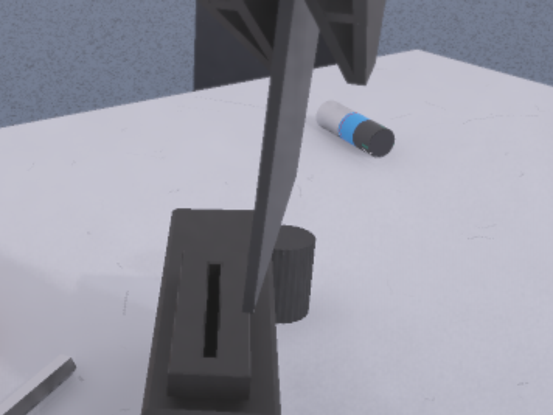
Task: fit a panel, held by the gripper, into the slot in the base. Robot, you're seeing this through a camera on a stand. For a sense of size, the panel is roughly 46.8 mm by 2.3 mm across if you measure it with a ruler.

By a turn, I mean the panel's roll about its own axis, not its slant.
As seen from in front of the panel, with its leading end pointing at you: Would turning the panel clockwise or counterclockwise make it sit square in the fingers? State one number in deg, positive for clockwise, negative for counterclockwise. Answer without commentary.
-16

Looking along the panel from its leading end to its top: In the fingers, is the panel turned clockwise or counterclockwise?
Clockwise

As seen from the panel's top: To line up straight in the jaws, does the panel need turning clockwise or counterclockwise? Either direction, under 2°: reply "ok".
Clockwise

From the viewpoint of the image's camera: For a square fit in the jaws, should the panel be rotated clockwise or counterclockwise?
Clockwise
